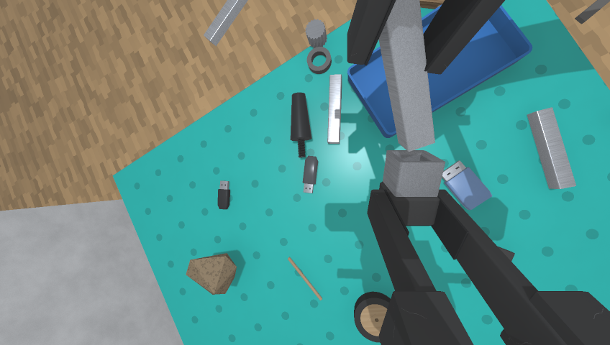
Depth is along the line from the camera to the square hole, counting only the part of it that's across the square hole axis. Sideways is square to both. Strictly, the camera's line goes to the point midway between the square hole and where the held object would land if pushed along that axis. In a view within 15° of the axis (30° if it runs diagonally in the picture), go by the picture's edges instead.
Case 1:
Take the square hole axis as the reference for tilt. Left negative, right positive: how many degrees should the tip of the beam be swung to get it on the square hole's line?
-15°
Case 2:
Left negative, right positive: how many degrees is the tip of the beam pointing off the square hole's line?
15°
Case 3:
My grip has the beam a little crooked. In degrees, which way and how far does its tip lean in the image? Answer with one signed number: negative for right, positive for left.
-15°
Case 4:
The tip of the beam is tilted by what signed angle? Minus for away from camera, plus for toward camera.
-16°
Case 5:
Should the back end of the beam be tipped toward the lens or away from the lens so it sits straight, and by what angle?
Away from the lens, 16°
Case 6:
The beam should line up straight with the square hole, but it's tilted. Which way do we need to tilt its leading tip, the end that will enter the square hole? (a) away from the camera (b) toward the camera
b
